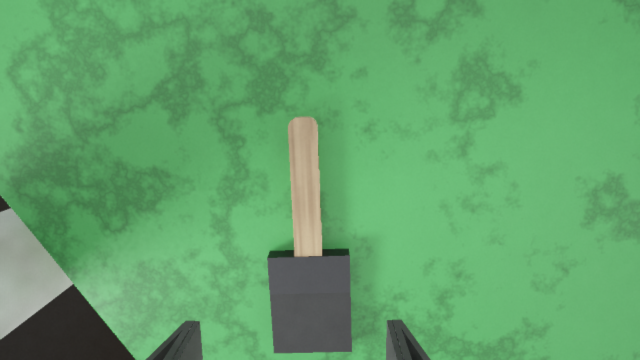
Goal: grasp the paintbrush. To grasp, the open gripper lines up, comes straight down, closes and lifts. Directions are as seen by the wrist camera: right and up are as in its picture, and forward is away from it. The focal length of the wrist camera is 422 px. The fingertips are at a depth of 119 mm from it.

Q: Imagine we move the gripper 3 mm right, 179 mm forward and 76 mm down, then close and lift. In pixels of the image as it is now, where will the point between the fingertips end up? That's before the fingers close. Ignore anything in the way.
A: (314, 350)

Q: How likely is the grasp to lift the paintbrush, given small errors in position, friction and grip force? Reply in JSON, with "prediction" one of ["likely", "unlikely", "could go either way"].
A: {"prediction": "unlikely"}

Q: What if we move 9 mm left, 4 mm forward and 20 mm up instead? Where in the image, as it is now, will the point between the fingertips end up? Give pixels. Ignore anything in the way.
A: (262, 266)
